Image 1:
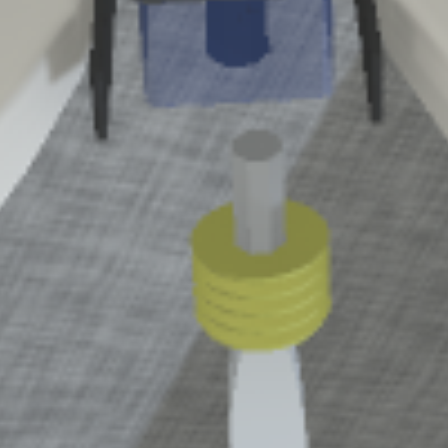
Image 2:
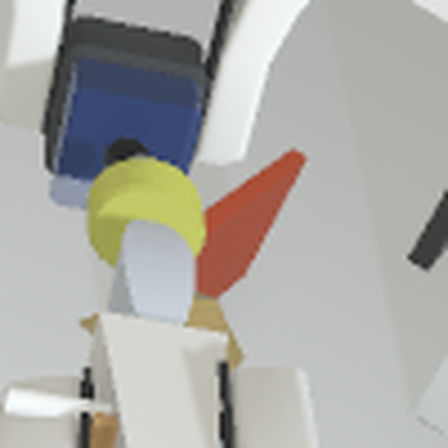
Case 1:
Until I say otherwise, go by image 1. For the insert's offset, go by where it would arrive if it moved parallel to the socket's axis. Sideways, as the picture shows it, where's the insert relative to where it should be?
Too far right

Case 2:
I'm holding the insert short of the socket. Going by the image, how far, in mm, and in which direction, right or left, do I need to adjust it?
1 mm, left

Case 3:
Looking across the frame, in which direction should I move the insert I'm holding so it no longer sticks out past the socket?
To the left.

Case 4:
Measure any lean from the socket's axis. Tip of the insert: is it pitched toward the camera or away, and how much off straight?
Away, 3.8°

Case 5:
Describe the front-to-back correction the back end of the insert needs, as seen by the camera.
Leaning away from the camera

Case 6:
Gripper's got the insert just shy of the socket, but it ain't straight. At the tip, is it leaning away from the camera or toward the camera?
Away

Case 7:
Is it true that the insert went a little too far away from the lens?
No

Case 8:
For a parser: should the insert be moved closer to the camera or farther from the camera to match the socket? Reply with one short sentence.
It should be moved farther from the camera.

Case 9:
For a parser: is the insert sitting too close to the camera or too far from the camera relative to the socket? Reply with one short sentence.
It is too close to the camera.
